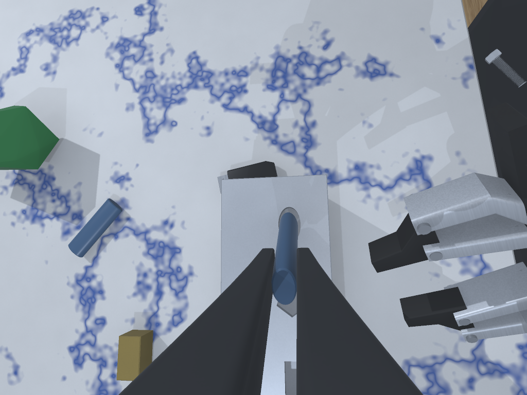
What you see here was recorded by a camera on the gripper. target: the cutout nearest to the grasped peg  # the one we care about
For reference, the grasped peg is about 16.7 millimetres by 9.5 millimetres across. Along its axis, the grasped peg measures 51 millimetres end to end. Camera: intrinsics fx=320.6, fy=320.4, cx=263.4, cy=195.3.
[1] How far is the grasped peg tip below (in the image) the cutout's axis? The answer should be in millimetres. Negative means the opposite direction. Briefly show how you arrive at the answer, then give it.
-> Lower end at [288, 226], cutout at [289, 224]
Gap along the axis ≈ 4.0 mm
Pushed straight in, it lands at [289, 226]
Its miss has a component of 2.3 px down in the image
Scale that way ≈ 1.87 px/mm
Offset = 2.3 / 1.87 = 1.2 mm
=> +1.2
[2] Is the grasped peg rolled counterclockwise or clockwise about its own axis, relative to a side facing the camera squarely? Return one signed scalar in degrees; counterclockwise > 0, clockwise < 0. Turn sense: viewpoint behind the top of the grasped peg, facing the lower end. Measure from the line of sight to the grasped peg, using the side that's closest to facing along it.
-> +7
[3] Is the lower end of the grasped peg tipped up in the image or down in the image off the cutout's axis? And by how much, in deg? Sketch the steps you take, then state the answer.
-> Lower end at [288, 226]
50 mm back along its center line: [284, 285]
If it were straight, that would be at [280, 217]
The difference has a component of 67.8 px down in the image
At about 2.72 px/mm, that's 67.8 / 2.72 = 24.9 mm
Its top leans asin(24.9 / 50) = 30° that way, so its lower end points up in the image
=> 30° up
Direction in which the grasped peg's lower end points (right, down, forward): [0.11, -0.36, 0.93]
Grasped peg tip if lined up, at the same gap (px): [288, 224]
